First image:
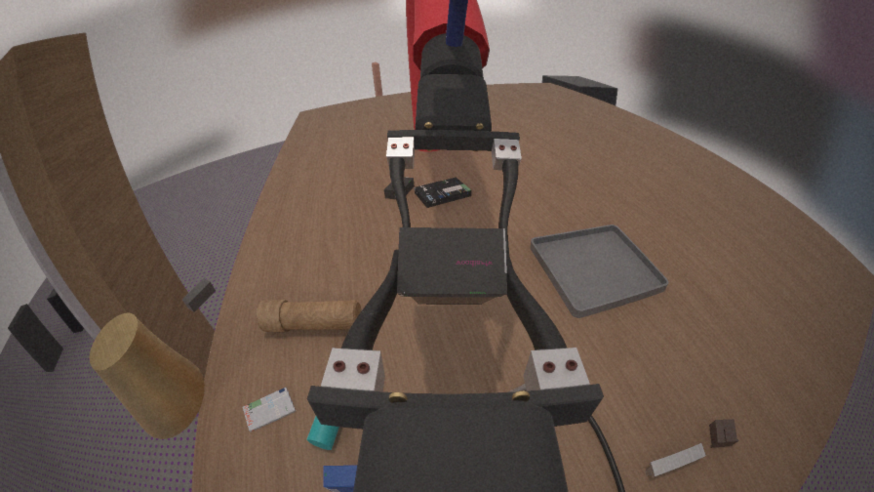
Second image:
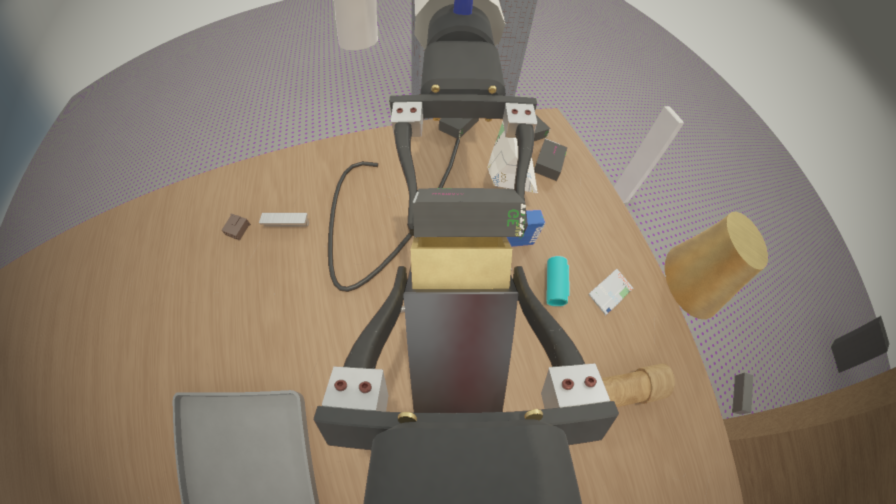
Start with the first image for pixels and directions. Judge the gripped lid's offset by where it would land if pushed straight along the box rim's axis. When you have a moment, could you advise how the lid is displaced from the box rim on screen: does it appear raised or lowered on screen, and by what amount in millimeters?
Lowered, 5.3 mm

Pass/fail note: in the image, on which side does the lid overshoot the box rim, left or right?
Left

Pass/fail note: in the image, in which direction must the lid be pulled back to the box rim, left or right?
Right
